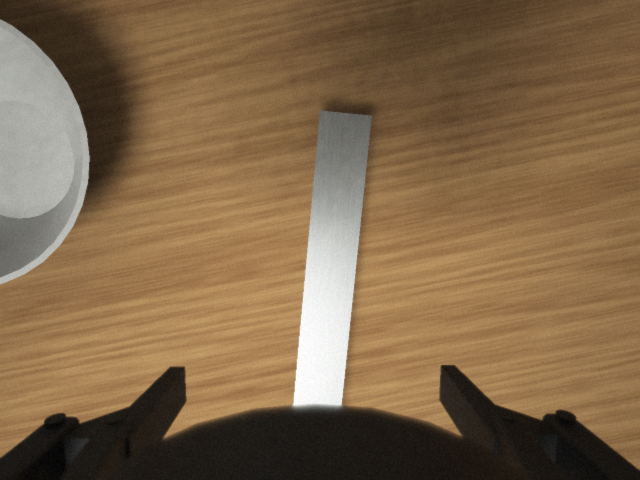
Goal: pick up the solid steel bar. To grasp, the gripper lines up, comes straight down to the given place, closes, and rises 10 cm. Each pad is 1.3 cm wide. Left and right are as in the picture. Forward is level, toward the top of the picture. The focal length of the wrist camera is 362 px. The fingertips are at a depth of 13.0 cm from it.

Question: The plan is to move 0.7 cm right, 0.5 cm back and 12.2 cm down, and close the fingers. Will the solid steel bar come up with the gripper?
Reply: Yes

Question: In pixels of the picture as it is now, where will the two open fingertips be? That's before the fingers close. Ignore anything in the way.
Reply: (257, 302) and (388, 301)

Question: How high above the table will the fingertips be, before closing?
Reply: 0.5 cm

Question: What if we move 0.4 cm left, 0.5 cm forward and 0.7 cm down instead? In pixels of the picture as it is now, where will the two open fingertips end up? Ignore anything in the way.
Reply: (181, 361) and (423, 360)

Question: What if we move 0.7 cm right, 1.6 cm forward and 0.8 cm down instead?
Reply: (211, 333) and (453, 332)

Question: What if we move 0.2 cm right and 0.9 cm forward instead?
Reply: (189, 361) and (445, 360)

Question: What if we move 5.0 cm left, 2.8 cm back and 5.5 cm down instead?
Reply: (126, 383) and (304, 382)

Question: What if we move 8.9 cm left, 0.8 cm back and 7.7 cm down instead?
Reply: (75, 330) and (236, 329)

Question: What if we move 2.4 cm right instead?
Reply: (252, 384) and (505, 382)

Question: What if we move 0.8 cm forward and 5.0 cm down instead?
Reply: (220, 316) and (405, 316)
